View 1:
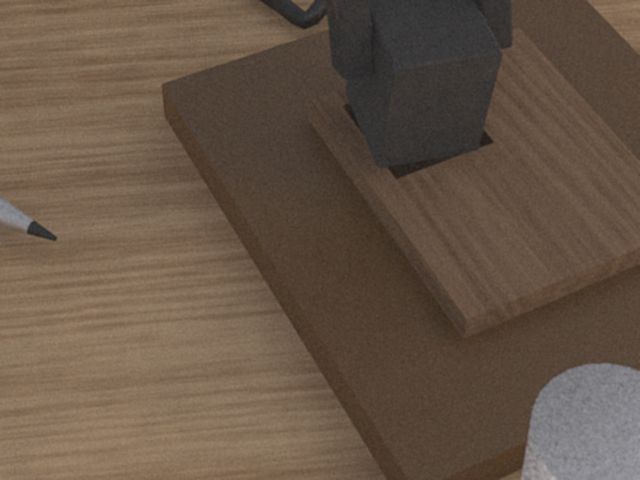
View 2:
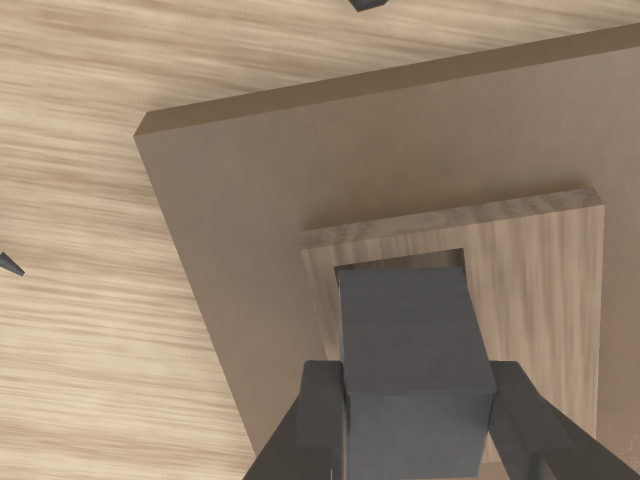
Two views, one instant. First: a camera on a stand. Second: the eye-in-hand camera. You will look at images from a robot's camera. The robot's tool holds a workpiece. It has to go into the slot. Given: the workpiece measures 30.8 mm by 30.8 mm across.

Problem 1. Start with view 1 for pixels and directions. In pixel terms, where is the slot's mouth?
(417, 123)
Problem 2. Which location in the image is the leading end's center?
(410, 122)
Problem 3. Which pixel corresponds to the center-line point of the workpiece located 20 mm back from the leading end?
(419, 74)
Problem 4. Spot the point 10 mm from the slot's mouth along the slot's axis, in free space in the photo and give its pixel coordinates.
(420, 99)
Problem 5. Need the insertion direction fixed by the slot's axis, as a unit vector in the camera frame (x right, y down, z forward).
[-0.02, 0.64, 0.77]
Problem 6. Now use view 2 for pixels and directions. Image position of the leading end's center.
(396, 311)
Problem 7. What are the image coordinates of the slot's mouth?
(405, 306)
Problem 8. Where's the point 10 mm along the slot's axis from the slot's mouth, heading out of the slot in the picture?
(408, 332)
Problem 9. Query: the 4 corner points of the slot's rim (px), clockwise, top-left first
(333, 266), (463, 247), (473, 344), (354, 359)
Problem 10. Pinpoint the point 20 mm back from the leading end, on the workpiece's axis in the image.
(406, 368)
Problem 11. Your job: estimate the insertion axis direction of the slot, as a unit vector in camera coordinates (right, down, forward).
[0.03, -0.56, 0.83]
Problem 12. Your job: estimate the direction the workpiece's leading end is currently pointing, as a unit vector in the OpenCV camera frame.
[-0.02, -0.60, 0.80]
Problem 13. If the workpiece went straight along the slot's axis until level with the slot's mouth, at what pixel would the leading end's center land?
(396, 307)
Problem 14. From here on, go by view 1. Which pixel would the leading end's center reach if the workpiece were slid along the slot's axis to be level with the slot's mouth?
(409, 126)
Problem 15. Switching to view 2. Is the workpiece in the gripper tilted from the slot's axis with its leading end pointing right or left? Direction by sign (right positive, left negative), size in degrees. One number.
-2.2
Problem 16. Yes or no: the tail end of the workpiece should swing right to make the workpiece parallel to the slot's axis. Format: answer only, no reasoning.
no
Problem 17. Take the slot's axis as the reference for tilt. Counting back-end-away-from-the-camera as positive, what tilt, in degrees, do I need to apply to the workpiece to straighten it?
-3.2 degrees
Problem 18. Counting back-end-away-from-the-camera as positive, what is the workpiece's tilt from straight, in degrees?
3.2 degrees
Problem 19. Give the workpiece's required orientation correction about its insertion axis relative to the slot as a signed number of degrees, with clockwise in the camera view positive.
-10.0°
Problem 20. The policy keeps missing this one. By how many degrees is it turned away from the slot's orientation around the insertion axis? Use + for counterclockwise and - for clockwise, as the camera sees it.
-10.0°
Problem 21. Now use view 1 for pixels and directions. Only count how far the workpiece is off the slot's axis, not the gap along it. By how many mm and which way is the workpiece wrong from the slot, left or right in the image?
2.1 mm left
